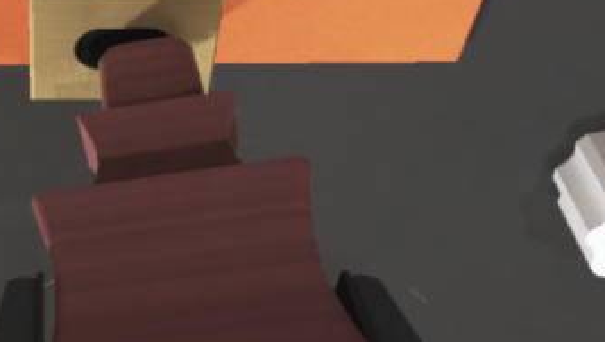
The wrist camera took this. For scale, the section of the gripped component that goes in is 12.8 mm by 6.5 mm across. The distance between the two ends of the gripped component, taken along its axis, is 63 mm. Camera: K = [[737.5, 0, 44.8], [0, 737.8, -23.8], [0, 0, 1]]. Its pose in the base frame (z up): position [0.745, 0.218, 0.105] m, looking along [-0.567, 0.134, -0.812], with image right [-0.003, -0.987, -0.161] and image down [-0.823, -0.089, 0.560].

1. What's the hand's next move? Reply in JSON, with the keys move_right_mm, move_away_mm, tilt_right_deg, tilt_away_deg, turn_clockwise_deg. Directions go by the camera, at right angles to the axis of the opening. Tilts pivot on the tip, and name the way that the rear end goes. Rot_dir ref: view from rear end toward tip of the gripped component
{"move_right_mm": -2.7, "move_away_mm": -0.5, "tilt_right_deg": 0, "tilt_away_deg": 1, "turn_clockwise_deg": 12}

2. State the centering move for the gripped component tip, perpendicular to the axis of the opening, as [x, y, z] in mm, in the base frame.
[0.0, 2.7, 0.5]

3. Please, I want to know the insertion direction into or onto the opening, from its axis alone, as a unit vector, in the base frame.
[0.00, 0.17, -0.99]

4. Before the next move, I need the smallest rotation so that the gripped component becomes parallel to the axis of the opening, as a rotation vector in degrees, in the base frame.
[0, -1, 0]
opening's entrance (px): (124, 49)
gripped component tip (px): (145, 58)
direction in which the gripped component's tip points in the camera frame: [0.00, -0.56, 0.83]
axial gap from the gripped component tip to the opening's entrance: 2 mm
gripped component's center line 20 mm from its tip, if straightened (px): (167, 177)
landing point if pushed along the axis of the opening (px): (144, 48)
